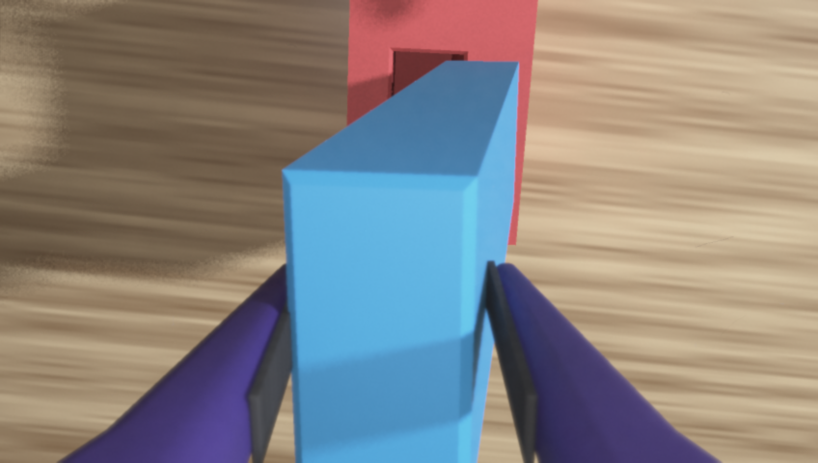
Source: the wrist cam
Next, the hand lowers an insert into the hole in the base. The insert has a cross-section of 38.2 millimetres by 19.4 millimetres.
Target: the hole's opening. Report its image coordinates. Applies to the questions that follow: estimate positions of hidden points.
[424, 122]
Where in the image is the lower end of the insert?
[481, 131]
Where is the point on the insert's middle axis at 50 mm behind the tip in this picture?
[464, 167]
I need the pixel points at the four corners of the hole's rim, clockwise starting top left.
[392, 51], [464, 54], [455, 190], [387, 187]
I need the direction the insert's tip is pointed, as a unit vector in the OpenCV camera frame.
[0.16, -0.28, 0.95]
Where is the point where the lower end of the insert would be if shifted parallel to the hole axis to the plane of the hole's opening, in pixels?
[478, 126]
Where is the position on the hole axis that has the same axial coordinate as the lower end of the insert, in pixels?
[425, 126]
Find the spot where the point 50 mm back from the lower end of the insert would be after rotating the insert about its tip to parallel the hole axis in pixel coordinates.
[501, 169]
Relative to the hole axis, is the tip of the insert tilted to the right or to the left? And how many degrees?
right, 9 degrees
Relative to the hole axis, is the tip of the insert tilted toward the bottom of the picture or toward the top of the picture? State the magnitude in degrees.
0 degrees
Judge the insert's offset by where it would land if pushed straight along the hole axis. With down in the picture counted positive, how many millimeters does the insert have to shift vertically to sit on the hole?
-1 mm
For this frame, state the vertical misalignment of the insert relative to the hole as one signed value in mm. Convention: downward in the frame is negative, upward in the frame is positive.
-1 mm
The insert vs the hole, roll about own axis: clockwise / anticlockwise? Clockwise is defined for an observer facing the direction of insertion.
anticlockwise
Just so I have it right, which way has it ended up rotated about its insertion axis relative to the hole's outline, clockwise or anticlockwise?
Anticlockwise
